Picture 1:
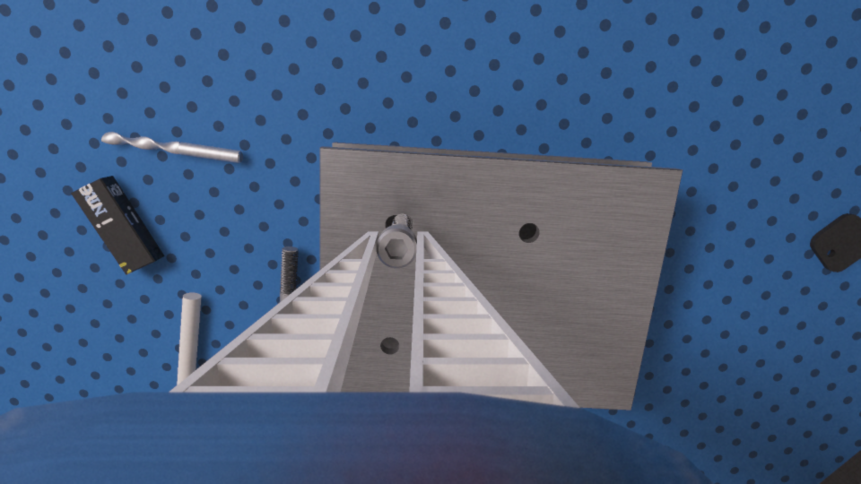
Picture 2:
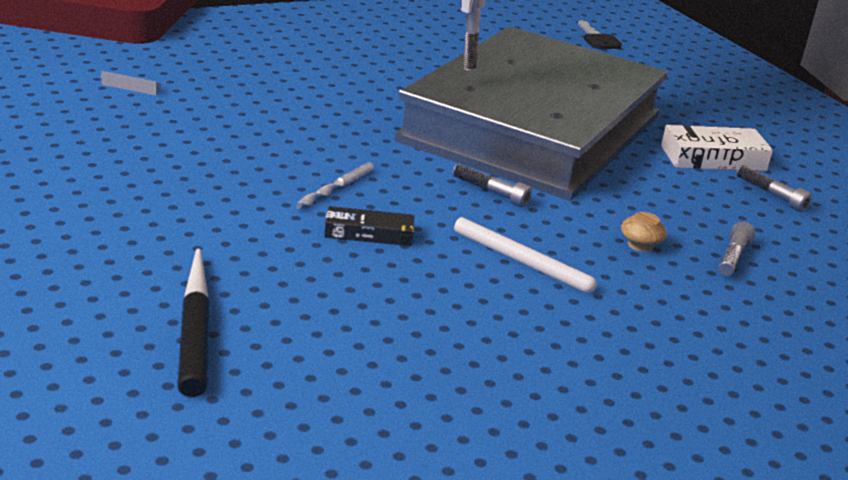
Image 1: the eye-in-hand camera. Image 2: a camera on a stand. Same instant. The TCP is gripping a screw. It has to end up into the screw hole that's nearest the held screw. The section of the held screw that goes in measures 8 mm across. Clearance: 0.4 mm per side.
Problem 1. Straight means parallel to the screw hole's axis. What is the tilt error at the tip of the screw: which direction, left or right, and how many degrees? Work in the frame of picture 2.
Right, 3°

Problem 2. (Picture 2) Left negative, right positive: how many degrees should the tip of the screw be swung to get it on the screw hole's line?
-3°

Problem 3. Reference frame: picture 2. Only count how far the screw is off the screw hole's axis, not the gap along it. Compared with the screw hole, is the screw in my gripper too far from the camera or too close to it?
It's too far from the camera.

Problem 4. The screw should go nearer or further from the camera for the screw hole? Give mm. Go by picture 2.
Nearer, 4.6 mm.

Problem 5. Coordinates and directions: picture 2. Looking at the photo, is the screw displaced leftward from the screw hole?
Yes

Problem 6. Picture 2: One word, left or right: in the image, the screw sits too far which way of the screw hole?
left
